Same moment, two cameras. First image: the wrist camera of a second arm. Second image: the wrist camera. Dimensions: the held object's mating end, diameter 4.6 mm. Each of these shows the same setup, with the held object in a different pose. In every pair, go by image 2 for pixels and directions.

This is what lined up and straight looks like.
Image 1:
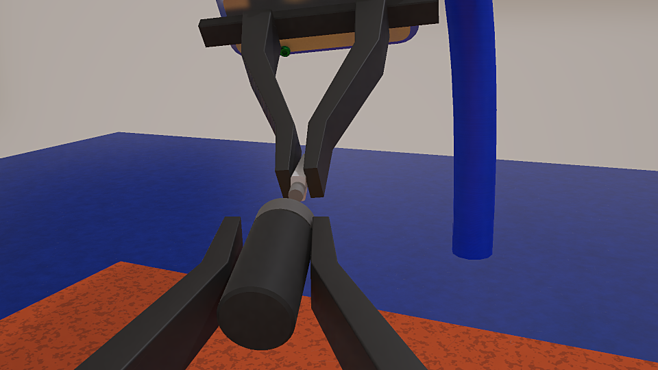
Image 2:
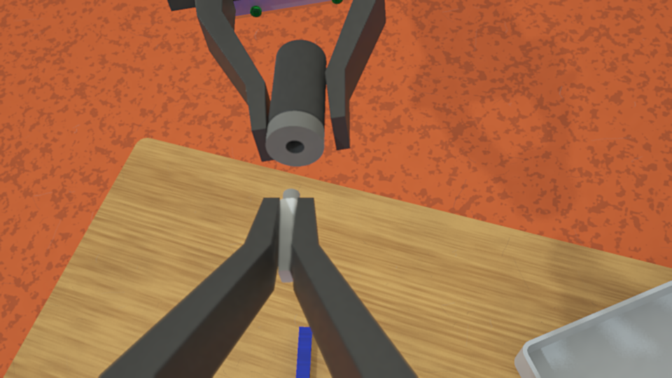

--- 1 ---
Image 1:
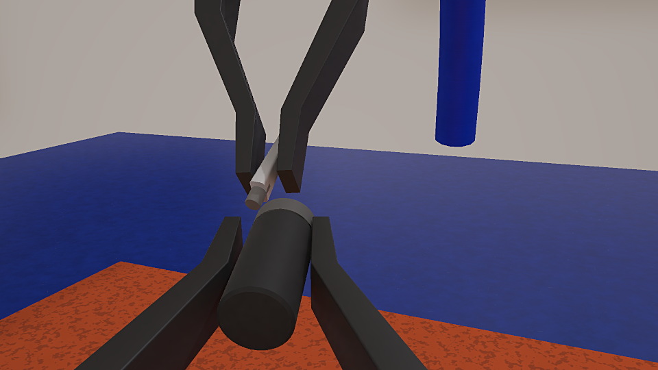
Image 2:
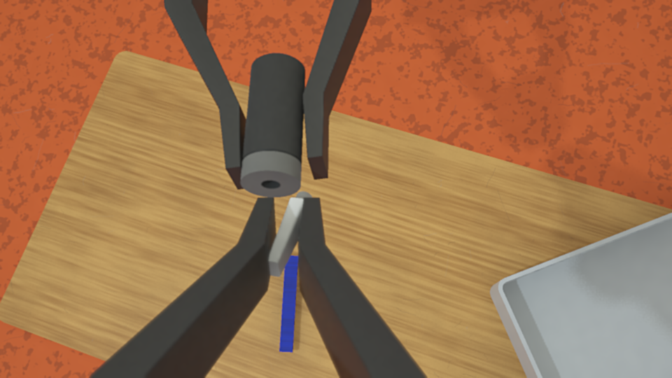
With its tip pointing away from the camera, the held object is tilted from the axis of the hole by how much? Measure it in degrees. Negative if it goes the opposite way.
20
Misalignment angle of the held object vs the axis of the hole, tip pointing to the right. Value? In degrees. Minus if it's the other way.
16
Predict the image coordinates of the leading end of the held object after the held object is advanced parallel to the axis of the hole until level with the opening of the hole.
(305, 178)
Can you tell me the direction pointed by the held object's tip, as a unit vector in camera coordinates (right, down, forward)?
[0.25, -0.65, 0.71]
